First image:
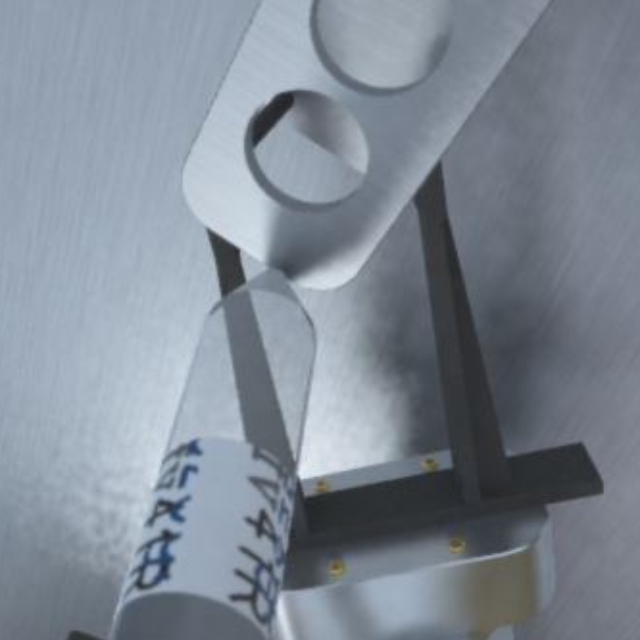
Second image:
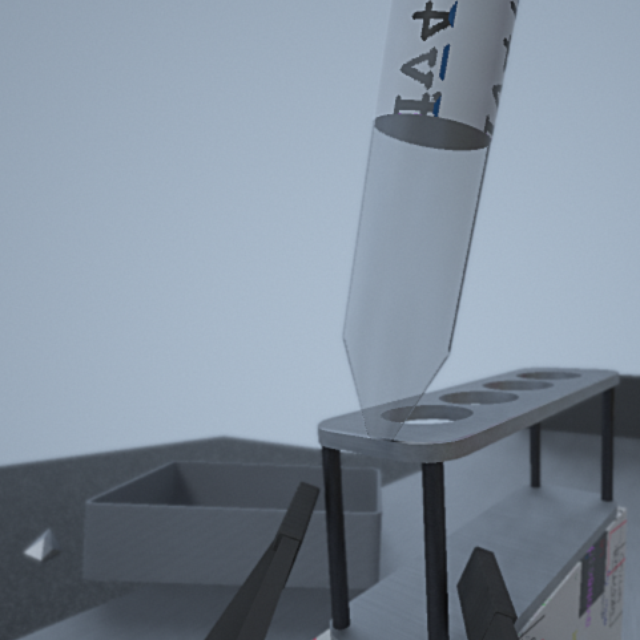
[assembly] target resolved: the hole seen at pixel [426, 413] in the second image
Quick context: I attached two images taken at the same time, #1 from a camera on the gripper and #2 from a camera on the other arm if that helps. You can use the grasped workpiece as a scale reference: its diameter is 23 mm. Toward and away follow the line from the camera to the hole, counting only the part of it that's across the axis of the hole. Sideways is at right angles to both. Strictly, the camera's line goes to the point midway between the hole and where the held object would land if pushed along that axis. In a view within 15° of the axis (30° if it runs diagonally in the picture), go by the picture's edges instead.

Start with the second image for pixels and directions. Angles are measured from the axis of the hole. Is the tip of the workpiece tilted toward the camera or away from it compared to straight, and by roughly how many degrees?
Away from the camera, 5.4°

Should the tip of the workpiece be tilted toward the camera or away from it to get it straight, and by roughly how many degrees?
Toward the camera, 5.4°

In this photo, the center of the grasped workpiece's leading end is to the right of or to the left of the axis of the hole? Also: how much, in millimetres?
left, 11 mm

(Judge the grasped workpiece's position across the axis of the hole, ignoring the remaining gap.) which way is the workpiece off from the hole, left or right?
left

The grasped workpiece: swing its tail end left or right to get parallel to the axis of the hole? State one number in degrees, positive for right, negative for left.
-12.0

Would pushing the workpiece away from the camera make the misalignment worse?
No

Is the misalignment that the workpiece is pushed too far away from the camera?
No

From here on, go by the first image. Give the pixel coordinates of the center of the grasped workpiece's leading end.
(272, 279)

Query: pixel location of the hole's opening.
(304, 153)

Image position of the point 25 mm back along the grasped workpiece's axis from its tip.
(256, 351)

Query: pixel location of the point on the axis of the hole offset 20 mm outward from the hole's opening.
(268, 198)

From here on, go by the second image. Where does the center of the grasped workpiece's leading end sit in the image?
(380, 436)

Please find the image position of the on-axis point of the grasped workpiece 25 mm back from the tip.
(399, 324)

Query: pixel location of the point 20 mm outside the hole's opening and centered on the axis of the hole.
(424, 340)

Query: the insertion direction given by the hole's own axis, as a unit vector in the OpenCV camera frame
[0.04, 0.99, 0.12]

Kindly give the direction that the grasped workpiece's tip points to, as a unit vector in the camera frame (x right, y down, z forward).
[-0.16, 0.96, 0.22]

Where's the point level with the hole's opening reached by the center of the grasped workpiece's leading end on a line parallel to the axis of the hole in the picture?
(380, 440)

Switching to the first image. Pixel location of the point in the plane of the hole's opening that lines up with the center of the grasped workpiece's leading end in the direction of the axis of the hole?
(273, 277)

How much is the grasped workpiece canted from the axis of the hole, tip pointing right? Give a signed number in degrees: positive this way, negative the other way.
-12.4

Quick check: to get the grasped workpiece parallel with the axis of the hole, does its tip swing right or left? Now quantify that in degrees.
right, 12.4 degrees

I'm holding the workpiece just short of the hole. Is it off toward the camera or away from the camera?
It's off away from the camera.

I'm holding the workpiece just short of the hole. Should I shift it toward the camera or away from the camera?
I should shift it toward the camera.
